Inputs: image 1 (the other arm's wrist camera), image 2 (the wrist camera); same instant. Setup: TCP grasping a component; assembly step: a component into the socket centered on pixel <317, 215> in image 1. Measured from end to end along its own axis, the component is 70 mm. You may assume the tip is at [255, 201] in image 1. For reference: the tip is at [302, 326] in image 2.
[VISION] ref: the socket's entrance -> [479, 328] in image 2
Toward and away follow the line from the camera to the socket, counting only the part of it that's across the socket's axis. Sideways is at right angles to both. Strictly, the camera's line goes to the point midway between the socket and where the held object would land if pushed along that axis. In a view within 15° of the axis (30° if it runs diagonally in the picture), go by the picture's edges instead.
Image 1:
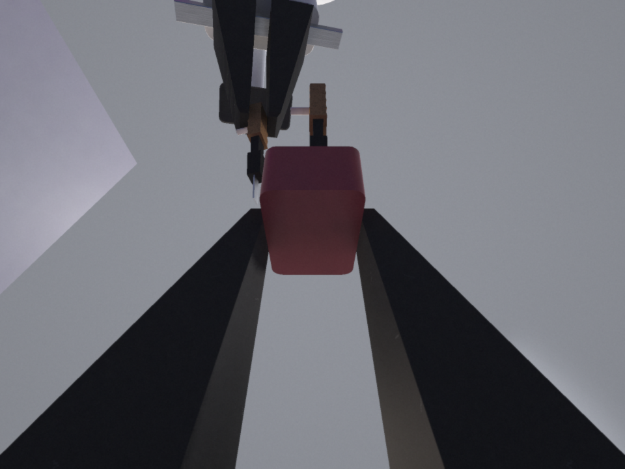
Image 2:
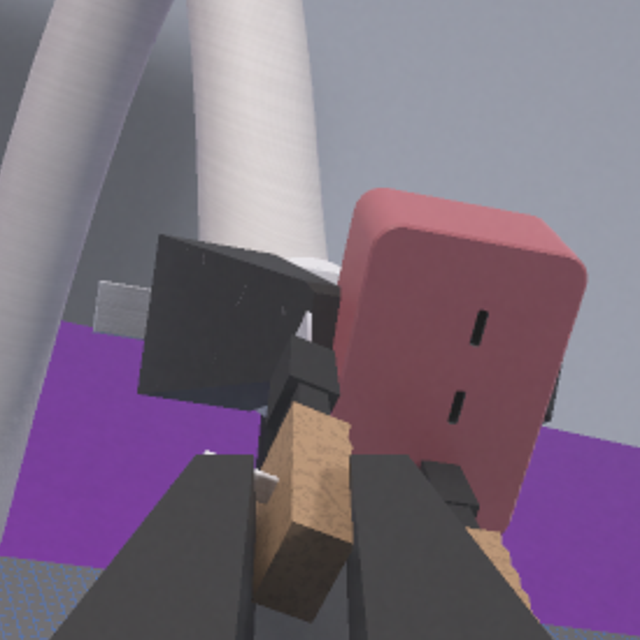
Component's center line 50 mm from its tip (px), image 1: [257, 132]
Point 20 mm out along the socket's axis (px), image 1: [317, 184]
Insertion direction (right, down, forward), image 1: [0.00, 0.79, -0.61]
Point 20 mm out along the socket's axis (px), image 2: [506, 375]
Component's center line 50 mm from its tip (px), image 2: [302, 483]
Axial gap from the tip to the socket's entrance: 6.5 mm
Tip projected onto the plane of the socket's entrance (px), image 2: [299, 312]
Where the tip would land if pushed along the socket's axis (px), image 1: [253, 211]
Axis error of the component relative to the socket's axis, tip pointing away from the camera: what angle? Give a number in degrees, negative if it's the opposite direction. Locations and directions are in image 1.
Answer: +2
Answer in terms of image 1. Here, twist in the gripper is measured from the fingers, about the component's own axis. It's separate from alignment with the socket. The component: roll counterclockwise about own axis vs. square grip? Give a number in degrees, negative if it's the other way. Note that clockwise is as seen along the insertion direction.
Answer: -24
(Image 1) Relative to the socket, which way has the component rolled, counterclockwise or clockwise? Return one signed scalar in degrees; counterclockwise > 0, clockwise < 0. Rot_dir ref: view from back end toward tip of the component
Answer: -12
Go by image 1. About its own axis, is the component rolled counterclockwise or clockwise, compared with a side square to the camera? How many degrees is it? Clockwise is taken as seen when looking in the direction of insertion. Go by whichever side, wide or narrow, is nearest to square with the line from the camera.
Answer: Hard to tell from this view: somewhere between 33° clockwise and 1° clockwise. I'd look again from closer, or from another side.
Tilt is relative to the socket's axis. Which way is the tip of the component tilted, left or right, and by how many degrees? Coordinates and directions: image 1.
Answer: Right, 4 degrees
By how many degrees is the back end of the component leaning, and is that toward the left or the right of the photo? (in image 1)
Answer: 4°, toward the left.
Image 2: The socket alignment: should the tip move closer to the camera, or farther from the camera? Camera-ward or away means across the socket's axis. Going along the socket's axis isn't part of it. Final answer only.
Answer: Farther
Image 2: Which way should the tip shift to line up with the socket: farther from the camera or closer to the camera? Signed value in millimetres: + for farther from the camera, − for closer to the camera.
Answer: +14.7
